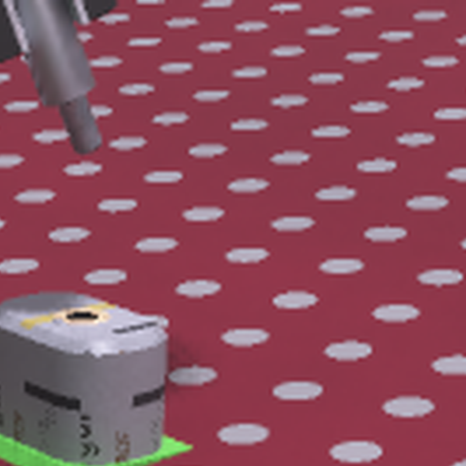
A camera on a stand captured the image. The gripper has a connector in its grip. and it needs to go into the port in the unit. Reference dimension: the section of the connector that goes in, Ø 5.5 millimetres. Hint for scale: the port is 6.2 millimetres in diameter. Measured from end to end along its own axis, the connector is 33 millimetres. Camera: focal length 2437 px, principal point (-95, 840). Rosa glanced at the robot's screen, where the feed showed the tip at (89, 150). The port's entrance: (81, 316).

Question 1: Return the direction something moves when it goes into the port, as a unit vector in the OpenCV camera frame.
[0.01, 0.88, 0.48]
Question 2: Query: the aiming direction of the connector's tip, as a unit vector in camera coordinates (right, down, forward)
[0.38, 0.79, 0.48]
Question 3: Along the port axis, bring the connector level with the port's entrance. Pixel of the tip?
(85, 316)
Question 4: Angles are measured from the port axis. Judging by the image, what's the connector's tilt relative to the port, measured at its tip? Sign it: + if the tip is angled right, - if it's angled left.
21°
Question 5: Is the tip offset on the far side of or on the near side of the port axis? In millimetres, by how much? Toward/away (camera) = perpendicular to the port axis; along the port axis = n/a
Unclear from this view: somewhere between 3.0 mm to the near side and 7.0 mm to the far side. A closer look or another angle would help.
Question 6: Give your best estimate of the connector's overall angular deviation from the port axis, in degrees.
22 degrees
